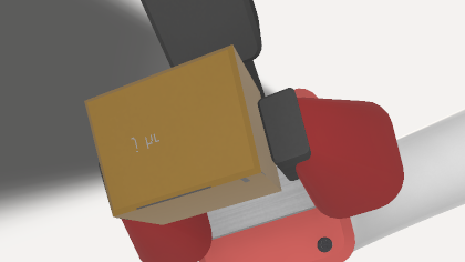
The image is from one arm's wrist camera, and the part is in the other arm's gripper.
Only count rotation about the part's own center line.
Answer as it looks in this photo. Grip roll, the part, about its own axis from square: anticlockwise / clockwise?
Clockwise
